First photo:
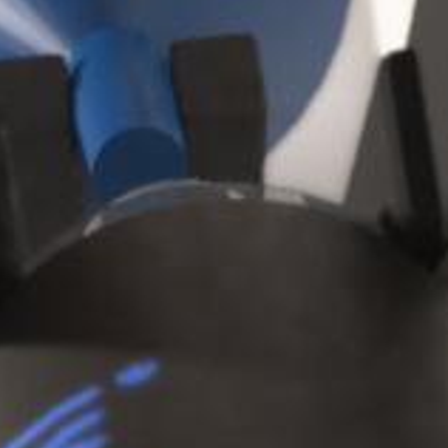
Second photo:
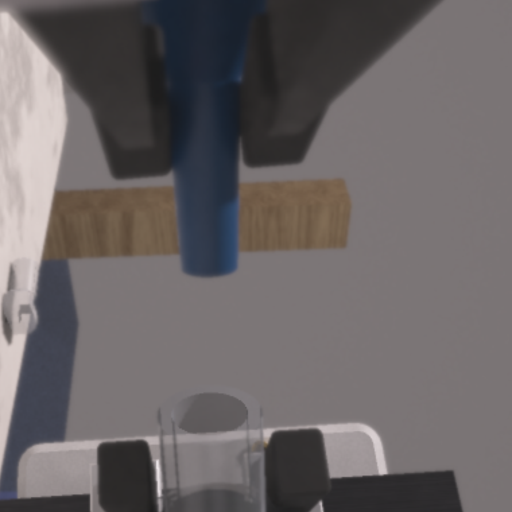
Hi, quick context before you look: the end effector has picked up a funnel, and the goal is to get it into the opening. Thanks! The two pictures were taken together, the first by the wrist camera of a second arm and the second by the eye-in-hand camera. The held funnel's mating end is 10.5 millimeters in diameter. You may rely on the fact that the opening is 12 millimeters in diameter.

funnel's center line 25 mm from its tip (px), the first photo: [119, 85]
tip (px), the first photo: [140, 172]
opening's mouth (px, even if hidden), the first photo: [178, 285]
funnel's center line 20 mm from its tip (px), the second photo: [204, 133]
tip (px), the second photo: [209, 267]
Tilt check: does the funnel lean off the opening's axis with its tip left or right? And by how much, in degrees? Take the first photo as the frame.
1° right
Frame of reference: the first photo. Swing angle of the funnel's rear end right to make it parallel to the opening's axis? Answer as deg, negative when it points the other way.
1
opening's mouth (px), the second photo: [209, 413]
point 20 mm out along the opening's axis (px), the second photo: [203, 297]
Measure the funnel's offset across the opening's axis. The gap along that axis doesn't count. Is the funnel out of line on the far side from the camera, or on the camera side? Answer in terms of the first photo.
On the camera side, 1.3 mm.
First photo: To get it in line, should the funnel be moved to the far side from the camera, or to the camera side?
To the far side from the camera, 1.3 mm.
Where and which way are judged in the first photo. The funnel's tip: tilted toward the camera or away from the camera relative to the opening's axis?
away
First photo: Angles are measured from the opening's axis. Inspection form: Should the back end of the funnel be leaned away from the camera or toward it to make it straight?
The back end should be leaned 3° away from the camera.
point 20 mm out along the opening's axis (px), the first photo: [158, 199]
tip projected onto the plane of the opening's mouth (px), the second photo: [216, 408]
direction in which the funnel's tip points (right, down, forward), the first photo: [0.05, 0.52, -0.85]
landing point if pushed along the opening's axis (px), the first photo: [160, 273]
